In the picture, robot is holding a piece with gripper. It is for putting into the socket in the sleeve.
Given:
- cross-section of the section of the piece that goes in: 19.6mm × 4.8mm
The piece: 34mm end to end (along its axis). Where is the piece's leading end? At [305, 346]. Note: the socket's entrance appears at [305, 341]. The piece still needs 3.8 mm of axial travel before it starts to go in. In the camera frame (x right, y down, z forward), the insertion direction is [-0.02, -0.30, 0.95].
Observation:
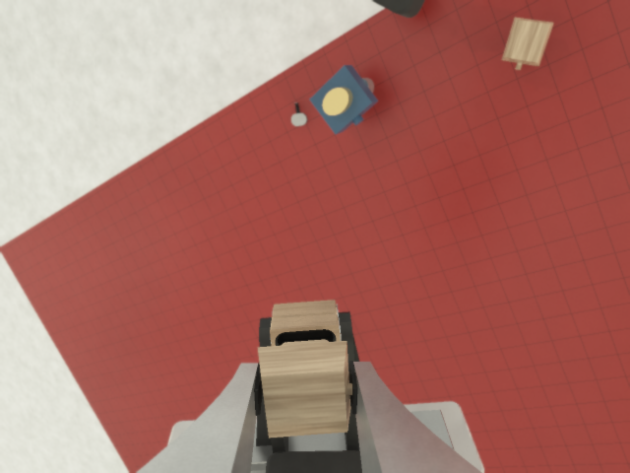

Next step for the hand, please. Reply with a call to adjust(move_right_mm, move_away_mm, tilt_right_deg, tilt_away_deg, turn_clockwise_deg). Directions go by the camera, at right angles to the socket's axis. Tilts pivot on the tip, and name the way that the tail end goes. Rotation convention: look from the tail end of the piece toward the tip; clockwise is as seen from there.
adjust(0.0, 0.1, 0, 0, 0)
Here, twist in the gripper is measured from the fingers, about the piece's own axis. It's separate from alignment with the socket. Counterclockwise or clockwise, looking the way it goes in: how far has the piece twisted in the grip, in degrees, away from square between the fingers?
counterclockwise, 4 degrees
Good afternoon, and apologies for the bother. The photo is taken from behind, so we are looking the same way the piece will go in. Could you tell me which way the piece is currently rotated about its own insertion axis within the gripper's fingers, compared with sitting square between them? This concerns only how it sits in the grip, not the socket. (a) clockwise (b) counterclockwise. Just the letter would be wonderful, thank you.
b
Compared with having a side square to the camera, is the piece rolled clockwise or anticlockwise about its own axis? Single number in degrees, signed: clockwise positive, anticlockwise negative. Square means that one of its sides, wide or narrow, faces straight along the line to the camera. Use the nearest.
-5
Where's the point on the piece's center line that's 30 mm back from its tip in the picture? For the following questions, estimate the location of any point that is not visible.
[305, 397]
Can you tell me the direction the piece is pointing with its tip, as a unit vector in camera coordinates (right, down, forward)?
[-0.02, -0.30, 0.95]
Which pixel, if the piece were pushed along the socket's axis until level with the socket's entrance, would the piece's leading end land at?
[305, 340]
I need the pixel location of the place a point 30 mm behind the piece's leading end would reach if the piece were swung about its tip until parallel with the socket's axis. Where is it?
[305, 397]
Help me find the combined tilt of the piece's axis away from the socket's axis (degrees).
0°
